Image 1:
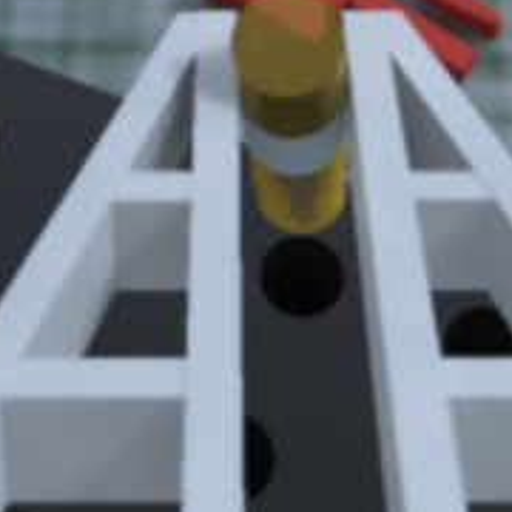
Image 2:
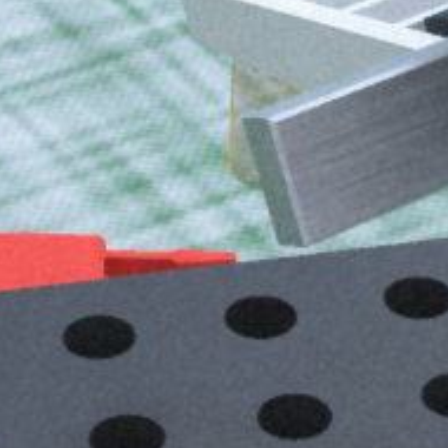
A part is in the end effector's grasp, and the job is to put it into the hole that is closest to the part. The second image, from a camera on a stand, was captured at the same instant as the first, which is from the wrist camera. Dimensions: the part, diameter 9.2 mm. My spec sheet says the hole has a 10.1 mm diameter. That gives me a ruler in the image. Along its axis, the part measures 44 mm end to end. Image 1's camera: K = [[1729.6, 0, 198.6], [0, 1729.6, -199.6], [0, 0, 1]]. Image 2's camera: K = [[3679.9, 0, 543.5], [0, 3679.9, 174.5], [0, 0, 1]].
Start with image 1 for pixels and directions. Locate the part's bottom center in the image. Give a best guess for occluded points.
(301, 191)
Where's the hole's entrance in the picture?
(301, 276)
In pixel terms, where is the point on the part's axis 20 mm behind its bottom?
(295, 131)
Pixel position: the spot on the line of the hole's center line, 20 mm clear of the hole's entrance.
(310, 200)
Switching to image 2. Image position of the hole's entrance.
(260, 317)
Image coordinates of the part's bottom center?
(262, 166)
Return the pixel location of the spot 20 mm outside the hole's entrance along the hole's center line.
(261, 198)
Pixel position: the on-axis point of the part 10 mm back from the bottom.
(265, 113)
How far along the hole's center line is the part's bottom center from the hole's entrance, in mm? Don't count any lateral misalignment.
27.2 mm
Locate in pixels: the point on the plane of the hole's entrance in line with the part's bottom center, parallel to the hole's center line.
(262, 329)
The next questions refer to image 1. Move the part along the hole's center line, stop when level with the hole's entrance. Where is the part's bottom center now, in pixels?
(290, 296)
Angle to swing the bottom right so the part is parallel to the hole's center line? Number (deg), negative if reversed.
-3
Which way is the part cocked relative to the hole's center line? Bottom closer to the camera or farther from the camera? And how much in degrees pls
11° farther
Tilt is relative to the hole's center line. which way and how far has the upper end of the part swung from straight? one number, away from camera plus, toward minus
-11°
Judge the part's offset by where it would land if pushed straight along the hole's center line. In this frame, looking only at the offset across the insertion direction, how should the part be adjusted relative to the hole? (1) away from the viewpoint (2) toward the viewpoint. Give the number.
1
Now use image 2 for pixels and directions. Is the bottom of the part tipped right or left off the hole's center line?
left
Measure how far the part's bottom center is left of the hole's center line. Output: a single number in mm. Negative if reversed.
-0.2
